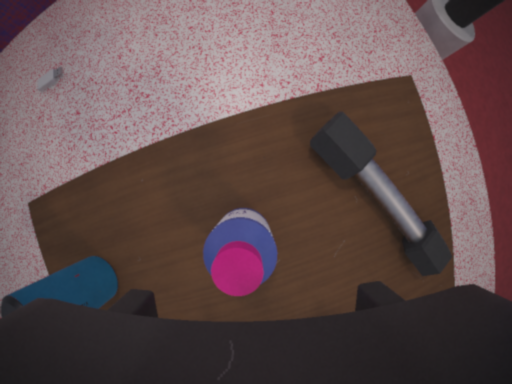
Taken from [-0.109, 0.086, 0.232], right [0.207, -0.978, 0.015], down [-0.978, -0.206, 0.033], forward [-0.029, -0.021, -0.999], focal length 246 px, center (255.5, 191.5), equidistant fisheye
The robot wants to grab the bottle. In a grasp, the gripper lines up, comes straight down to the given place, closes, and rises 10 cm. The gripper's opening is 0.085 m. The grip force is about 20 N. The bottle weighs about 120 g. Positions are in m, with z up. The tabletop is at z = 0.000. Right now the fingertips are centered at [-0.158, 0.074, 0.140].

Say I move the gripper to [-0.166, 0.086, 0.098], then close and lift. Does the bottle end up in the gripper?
Yes.
